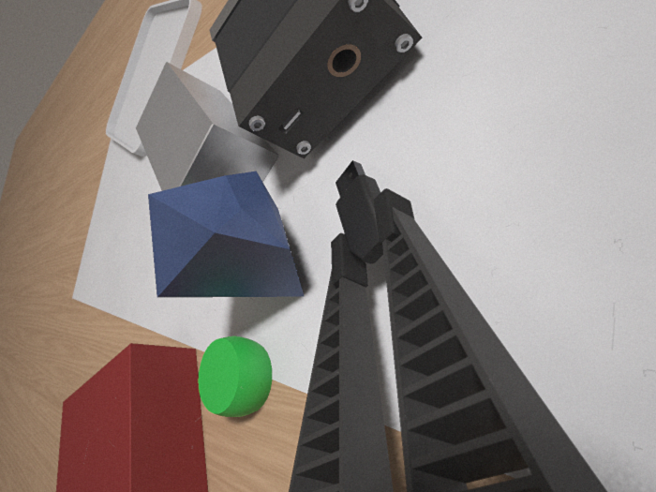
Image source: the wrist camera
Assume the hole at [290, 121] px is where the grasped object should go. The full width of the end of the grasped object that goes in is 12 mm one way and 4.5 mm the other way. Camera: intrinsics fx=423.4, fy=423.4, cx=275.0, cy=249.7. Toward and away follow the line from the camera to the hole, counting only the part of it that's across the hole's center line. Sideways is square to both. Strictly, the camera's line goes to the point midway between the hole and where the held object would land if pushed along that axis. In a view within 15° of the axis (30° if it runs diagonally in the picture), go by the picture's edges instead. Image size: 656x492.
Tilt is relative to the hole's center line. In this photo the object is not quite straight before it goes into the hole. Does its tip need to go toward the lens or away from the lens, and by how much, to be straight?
Toward the lens, 10°
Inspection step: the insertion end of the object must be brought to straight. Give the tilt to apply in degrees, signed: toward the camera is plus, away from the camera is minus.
10°
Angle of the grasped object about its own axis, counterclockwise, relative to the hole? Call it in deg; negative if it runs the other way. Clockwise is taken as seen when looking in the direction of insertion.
9
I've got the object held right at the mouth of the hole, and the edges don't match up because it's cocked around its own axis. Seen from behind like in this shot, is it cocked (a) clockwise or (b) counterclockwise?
b
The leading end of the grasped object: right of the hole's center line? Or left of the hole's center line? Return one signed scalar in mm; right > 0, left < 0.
13.4
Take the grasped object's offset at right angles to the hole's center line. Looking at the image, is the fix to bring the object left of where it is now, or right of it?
The fix is to bring it left.
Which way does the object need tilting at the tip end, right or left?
Left
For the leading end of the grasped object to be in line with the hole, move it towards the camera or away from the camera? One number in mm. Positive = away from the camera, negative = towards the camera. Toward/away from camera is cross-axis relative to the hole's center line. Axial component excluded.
-9.2
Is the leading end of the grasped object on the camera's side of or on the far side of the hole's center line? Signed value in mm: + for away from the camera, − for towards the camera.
9.2
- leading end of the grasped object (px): [347, 173]
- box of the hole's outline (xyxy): [277, 107, 304, 133]
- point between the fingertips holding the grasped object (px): [368, 222]
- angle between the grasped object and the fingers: 10°
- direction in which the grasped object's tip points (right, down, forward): [-0.11, -0.73, 0.67]
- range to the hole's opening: 18.8 cm
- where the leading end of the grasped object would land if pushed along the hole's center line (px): [325, 123]
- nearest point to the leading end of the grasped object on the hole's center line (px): [310, 172]
